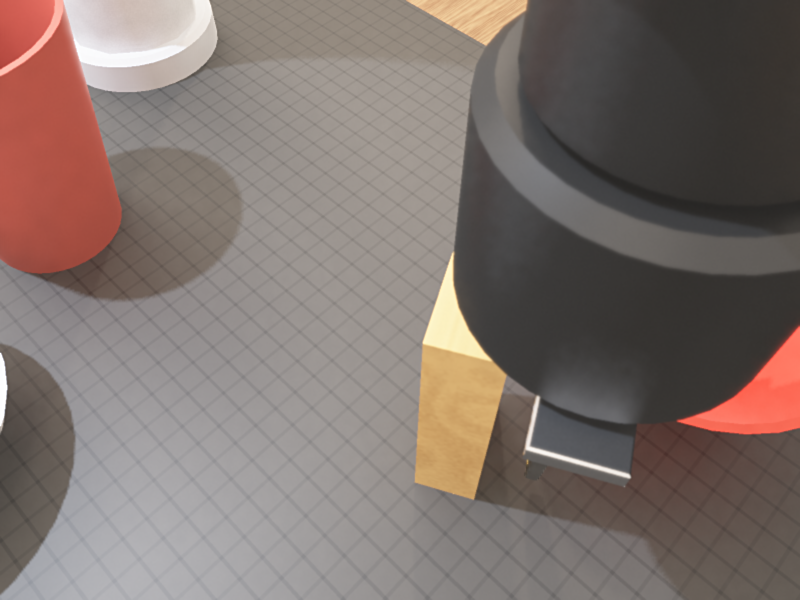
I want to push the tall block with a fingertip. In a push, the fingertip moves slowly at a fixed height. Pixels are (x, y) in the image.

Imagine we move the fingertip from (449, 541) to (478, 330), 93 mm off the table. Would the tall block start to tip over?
Yes
